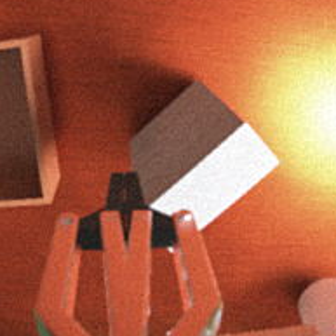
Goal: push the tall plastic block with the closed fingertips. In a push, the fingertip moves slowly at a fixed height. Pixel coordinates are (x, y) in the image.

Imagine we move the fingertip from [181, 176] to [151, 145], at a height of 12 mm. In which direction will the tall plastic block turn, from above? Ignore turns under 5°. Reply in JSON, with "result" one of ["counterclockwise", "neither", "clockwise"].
{"result": "clockwise"}
